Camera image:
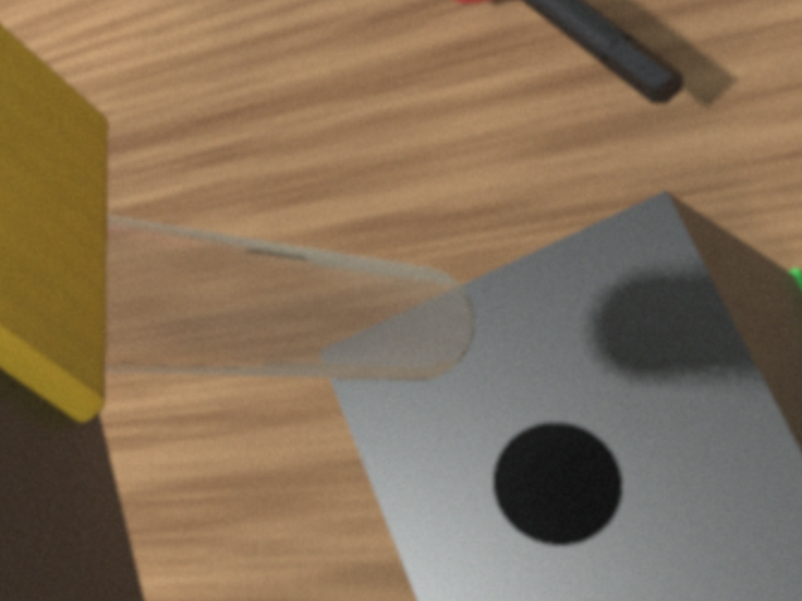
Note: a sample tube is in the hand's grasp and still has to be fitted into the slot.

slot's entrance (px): (556, 483)
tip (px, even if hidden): (419, 323)
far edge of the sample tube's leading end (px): (370, 312)
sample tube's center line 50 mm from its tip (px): (137, 297)
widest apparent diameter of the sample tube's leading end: 103 px
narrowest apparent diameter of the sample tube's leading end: 102 px
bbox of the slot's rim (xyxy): [492, 422, 622, 545]
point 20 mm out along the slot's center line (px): (480, 470)
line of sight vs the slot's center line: 18 degrees
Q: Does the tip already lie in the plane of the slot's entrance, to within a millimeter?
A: no
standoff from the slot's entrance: 25 mm
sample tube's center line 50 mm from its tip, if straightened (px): (128, 227)
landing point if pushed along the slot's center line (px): (516, 355)
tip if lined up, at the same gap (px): (460, 466)
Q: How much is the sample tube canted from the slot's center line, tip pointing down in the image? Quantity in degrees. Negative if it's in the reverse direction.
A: -5
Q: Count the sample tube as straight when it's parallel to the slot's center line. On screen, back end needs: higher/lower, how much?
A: Higher, 5°
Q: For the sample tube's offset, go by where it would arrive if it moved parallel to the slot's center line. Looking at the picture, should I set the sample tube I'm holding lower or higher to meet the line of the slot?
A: lower
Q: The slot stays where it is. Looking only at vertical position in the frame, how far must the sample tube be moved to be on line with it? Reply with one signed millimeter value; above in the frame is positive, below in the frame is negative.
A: -12 mm
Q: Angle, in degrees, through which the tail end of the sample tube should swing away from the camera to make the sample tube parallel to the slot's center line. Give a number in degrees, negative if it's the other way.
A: 2
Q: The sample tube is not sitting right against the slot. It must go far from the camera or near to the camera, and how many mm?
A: Near to the camera, by 7 mm.
